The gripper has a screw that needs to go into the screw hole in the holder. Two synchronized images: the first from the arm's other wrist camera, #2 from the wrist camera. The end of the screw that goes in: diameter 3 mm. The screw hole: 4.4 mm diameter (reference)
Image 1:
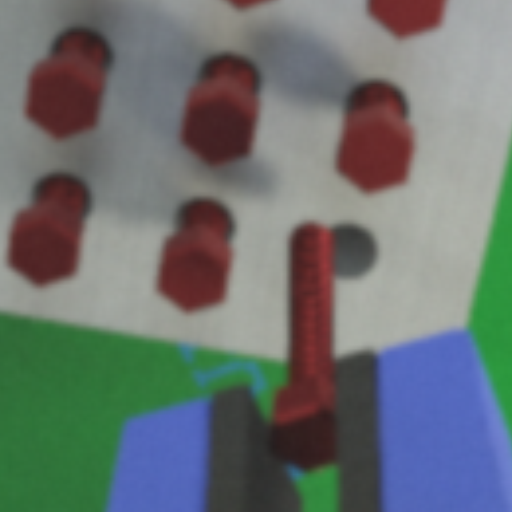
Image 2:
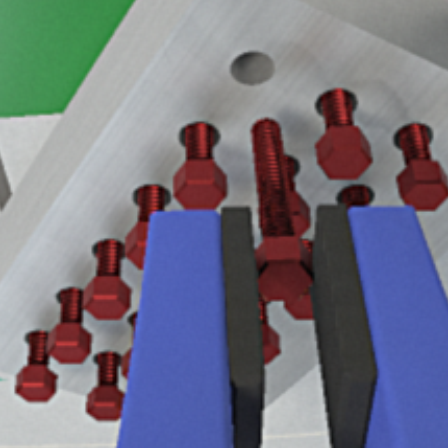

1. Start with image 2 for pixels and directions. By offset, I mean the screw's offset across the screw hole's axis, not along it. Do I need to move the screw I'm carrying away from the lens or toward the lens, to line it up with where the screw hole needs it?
I need to move it toward the lens.
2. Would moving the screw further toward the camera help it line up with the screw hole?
Yes
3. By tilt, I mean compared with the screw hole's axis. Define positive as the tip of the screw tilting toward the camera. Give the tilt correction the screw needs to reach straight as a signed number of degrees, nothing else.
8.9
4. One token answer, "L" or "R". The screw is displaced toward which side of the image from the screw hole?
R
